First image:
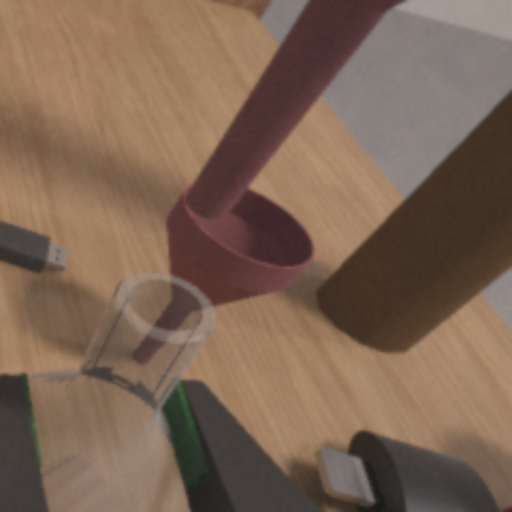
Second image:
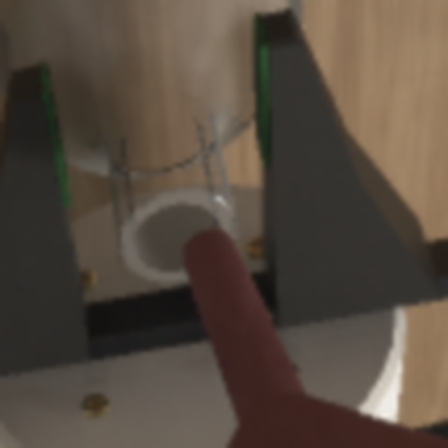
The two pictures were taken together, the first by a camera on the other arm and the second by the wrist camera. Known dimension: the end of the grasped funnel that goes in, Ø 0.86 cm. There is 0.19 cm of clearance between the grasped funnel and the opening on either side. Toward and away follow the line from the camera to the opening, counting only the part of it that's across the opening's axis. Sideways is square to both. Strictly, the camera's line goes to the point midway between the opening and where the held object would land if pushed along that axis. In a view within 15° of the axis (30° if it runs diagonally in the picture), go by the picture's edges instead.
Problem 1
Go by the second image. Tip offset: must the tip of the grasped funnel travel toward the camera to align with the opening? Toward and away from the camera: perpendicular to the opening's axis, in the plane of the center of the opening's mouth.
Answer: no

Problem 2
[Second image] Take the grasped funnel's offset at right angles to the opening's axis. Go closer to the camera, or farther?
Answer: Farther.

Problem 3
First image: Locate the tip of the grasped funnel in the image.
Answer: [204, 206]

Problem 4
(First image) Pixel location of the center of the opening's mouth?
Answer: [165, 304]

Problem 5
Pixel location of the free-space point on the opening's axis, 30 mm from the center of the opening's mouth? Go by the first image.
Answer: [259, 135]

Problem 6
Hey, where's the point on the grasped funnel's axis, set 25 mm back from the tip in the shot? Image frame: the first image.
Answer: [320, 43]

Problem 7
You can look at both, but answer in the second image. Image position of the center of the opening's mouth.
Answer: [177, 239]

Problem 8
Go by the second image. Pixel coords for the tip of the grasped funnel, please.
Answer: [207, 250]

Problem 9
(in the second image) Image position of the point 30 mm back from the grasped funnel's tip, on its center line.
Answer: [273, 413]

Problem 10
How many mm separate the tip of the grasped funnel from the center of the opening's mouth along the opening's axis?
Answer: 13.1 mm

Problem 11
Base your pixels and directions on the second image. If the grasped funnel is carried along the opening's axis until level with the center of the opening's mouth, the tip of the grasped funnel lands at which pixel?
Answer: [195, 185]

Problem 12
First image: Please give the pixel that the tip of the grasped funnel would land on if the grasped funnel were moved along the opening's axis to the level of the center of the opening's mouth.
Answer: [170, 270]
